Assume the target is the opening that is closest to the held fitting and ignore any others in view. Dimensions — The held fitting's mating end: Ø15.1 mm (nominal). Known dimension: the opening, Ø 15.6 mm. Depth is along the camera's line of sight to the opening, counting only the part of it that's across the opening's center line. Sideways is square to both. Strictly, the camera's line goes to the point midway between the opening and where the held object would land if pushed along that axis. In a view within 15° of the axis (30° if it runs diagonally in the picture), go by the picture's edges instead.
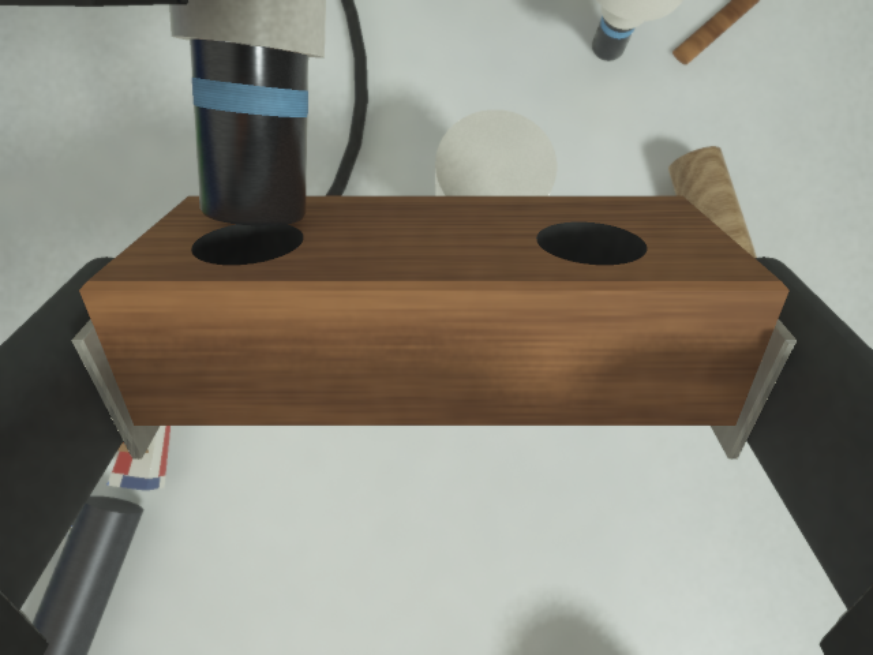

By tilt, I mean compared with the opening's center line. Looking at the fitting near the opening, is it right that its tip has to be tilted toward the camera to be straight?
No

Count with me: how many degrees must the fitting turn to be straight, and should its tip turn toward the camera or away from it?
6 degrees, away from the camera.

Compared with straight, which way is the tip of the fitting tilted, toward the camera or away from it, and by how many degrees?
Toward the camera, 6°

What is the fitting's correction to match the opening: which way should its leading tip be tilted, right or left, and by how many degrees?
Right, 9 degrees

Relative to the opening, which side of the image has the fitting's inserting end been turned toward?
Left

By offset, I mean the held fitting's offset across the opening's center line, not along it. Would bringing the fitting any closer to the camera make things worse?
No

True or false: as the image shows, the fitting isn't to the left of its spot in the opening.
True
